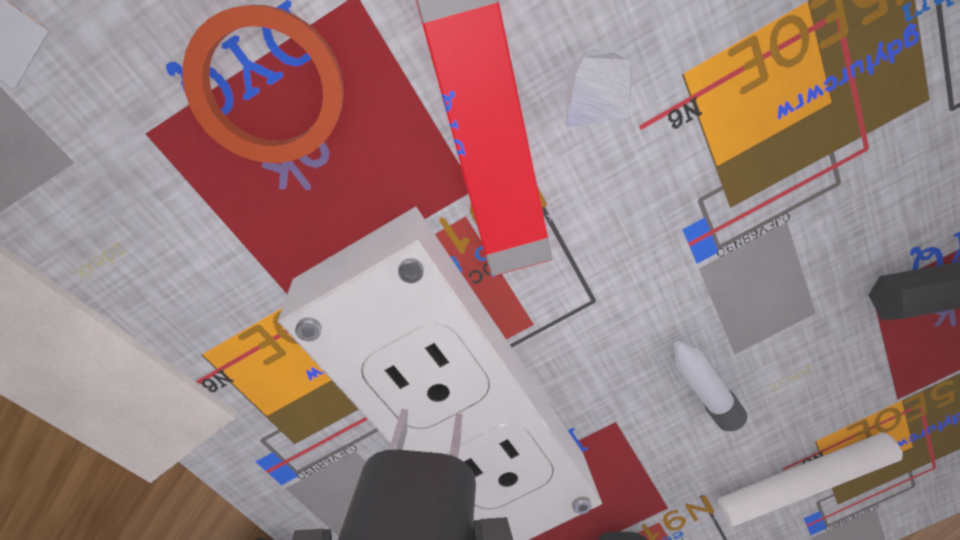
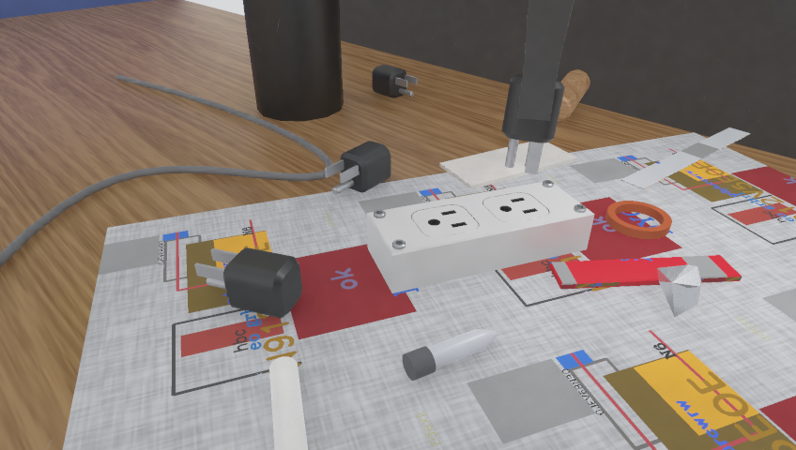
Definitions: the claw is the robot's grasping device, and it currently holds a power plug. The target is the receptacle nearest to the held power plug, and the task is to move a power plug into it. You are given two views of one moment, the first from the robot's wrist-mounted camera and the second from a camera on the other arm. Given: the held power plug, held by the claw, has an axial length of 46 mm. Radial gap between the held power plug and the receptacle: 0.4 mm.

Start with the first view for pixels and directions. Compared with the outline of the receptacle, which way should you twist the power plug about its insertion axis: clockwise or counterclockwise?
Twist it counterclockwise.
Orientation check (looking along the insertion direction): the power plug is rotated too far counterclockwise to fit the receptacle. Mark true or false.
False
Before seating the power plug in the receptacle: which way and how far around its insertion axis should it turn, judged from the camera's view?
counterclockwise 33°
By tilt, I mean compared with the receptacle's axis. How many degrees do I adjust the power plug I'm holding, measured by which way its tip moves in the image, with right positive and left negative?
-10°
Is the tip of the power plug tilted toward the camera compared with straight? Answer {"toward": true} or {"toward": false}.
{"toward": false}
